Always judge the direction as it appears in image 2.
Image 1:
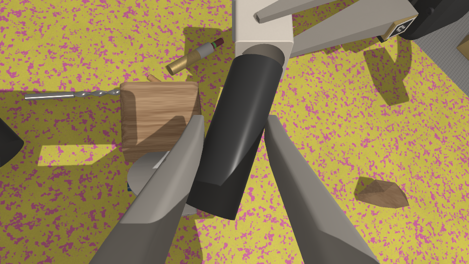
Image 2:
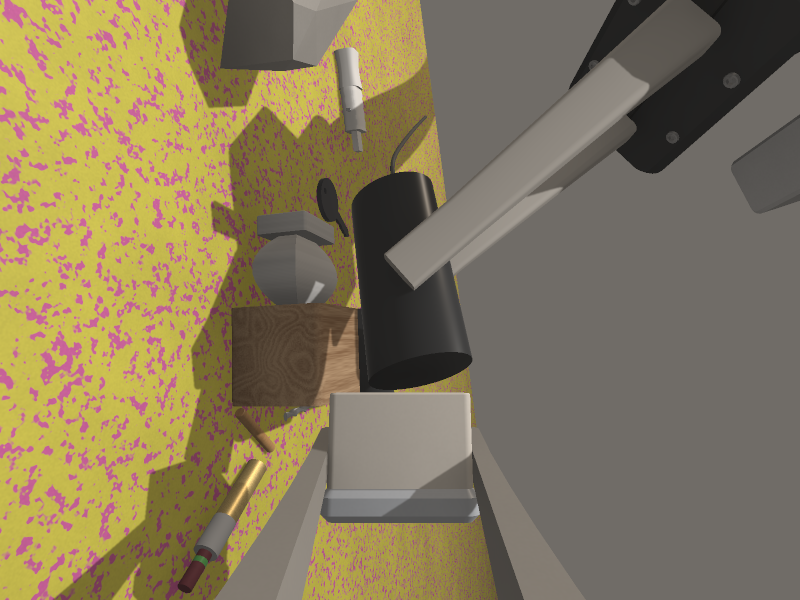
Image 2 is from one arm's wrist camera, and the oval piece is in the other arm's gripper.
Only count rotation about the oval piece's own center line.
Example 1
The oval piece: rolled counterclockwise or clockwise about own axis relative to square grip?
Counterclockwise
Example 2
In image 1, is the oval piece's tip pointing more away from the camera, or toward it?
Away
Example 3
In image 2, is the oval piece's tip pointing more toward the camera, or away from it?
Toward
